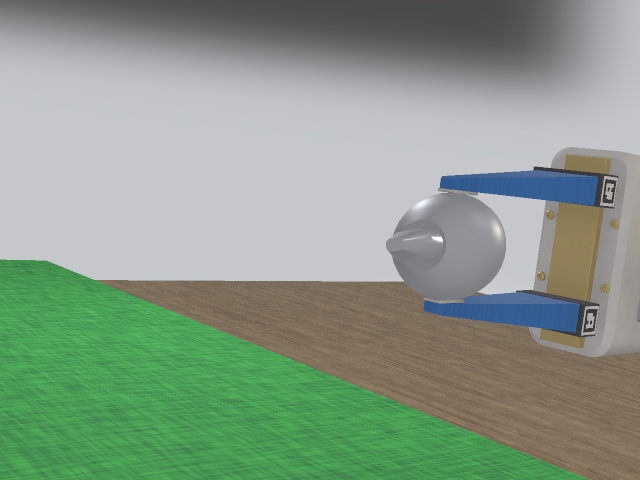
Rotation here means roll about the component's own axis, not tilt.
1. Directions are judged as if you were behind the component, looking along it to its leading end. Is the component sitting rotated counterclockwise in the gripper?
No
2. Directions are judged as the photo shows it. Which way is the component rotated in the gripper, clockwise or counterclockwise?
Counterclockwise
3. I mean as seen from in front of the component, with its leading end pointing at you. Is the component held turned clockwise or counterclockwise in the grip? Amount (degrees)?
Counterclockwise, 15°
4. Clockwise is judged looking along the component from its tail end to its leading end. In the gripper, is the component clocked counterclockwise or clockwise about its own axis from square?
Clockwise
